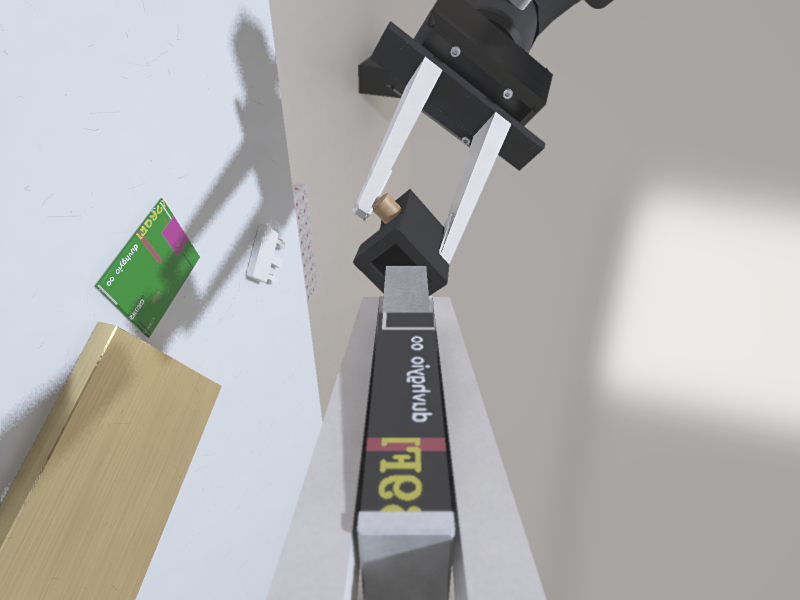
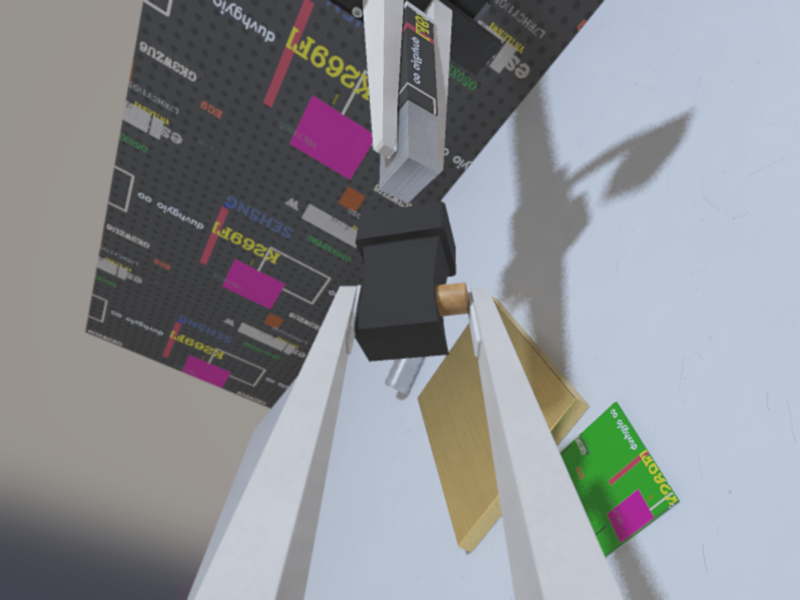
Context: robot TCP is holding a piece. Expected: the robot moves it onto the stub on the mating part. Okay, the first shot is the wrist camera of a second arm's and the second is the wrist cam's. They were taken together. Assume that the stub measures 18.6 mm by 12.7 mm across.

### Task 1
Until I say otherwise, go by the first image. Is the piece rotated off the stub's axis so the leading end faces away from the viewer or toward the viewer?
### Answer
away

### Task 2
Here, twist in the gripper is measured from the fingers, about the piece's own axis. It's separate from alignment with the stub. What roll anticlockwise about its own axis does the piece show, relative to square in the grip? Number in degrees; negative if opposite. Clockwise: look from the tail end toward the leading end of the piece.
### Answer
+14

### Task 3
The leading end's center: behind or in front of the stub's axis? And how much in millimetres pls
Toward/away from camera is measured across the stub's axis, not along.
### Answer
behind, 3.0 mm

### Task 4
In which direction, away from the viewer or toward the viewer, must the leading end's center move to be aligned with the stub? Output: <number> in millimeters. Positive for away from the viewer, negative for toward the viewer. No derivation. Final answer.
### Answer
-3.0

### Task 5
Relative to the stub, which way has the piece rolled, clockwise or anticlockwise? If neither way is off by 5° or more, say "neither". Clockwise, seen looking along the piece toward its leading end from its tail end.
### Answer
clockwise

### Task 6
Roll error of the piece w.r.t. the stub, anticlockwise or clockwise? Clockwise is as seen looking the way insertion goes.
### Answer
clockwise

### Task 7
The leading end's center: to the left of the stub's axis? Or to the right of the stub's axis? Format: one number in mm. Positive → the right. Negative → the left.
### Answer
-2.1

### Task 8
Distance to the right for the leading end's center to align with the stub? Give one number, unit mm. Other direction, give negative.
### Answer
+2.1

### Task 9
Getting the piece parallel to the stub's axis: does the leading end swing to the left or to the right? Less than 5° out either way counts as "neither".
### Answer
right

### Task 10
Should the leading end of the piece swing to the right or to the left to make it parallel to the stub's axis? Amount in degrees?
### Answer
right, 7°
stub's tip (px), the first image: (406, 291)
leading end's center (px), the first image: (400, 272)
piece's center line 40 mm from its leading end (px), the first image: (412, 225)
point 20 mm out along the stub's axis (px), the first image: (406, 265)
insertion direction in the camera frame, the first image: [0.00, 0.50, -0.87]
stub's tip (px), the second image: (408, 181)
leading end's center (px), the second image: (409, 232)
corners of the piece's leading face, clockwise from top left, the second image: (358, 213), (444, 199), (456, 249), (378, 260)
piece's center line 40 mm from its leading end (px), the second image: (402, 328)
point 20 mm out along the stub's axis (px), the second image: (408, 225)
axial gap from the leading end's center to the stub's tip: 19.9 mm
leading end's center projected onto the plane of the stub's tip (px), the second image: (408, 188)
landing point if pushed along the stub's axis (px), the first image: (399, 299)

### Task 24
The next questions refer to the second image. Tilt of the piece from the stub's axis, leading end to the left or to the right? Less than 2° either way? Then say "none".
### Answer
right

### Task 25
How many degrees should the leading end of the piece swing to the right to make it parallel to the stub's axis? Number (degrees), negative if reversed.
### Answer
-3

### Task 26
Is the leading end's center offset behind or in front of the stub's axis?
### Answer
behind
